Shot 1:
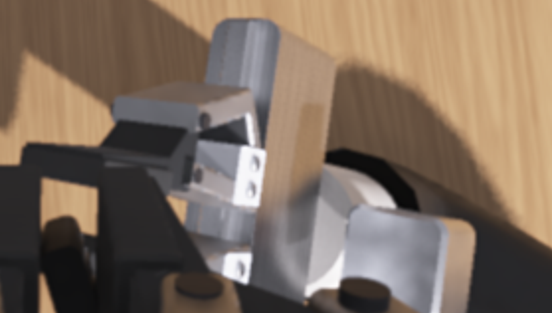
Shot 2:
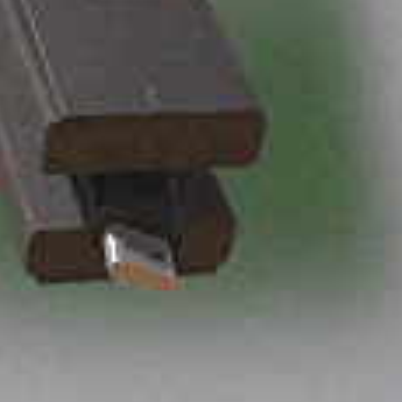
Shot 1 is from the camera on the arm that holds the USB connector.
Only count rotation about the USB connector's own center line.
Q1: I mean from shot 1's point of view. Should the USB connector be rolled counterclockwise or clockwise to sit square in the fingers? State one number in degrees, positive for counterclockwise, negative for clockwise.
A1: -18
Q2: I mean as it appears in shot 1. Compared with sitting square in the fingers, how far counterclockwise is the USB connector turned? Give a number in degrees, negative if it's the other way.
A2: +18
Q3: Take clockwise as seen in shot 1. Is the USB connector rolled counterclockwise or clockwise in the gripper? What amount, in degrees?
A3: 18° counterclockwise
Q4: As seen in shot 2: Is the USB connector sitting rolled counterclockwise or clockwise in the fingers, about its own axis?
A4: clockwise
